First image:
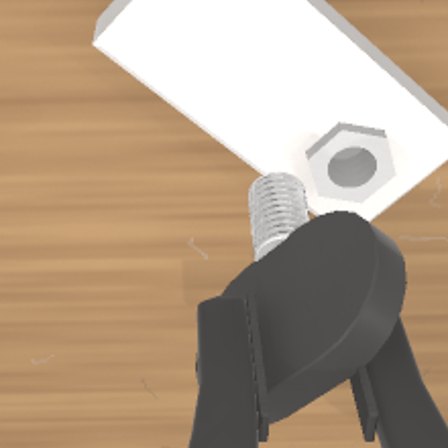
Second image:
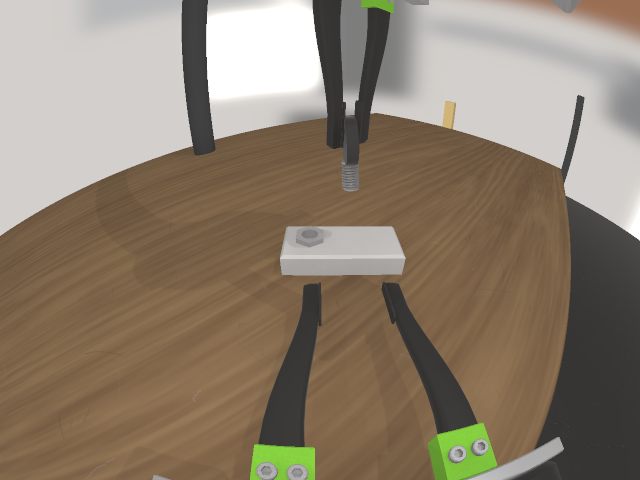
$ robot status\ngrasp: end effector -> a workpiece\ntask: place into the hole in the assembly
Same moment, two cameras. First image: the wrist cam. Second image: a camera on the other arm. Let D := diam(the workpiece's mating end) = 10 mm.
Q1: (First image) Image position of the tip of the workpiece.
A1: [276, 192]
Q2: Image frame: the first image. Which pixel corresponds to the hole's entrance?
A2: [352, 167]
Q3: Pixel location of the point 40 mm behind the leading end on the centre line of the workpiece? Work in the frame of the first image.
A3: [301, 378]
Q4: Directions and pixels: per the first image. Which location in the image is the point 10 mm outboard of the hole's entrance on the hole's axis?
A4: [360, 194]
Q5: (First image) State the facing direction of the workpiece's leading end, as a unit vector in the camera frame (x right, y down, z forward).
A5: [0.00, -0.63, 0.78]
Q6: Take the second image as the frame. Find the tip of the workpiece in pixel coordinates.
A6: [350, 188]
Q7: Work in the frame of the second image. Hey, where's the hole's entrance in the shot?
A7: [309, 234]
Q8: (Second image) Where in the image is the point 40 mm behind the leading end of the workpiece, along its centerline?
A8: [348, 119]
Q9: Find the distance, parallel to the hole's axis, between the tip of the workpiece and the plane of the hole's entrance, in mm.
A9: 30.0 mm
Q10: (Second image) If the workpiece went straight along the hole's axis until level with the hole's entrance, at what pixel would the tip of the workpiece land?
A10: [348, 231]
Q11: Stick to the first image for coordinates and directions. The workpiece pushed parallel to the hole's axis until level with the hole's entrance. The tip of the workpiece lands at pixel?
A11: [262, 108]
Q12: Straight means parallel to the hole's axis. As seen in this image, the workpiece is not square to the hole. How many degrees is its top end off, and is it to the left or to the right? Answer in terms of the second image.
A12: 3 degrees, to the left
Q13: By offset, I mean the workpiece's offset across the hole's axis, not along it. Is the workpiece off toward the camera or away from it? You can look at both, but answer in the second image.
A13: away
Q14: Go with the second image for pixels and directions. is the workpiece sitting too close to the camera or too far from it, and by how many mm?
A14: too far from the camera, 3.0 mm
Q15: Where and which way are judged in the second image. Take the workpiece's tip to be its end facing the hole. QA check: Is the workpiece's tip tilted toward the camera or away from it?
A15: The tip is tilted 4° toward the camera.
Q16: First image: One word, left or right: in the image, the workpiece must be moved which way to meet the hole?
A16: right
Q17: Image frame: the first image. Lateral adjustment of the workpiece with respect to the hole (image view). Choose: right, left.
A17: Right
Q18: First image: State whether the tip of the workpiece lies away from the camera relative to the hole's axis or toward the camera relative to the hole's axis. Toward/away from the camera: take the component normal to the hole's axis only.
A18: toward
